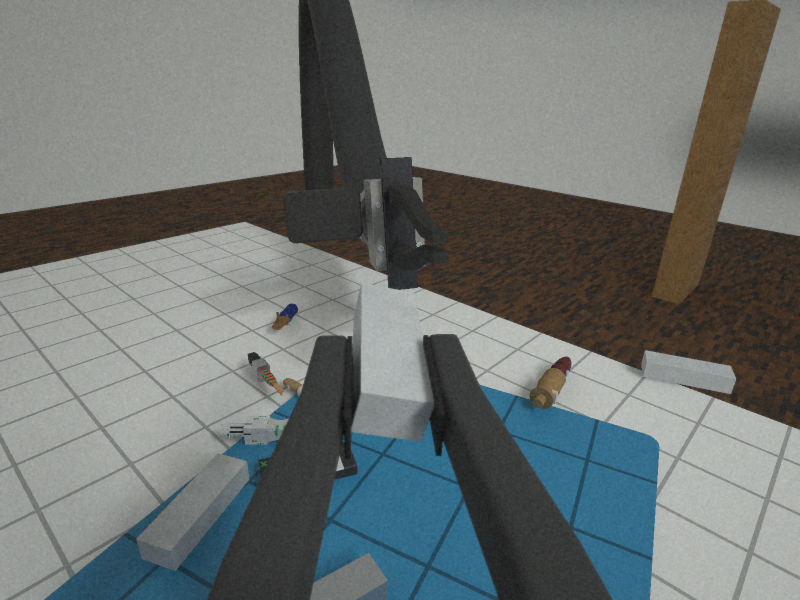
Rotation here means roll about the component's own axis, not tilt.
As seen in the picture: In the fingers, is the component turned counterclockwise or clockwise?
Clockwise
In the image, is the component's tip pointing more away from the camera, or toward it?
Away
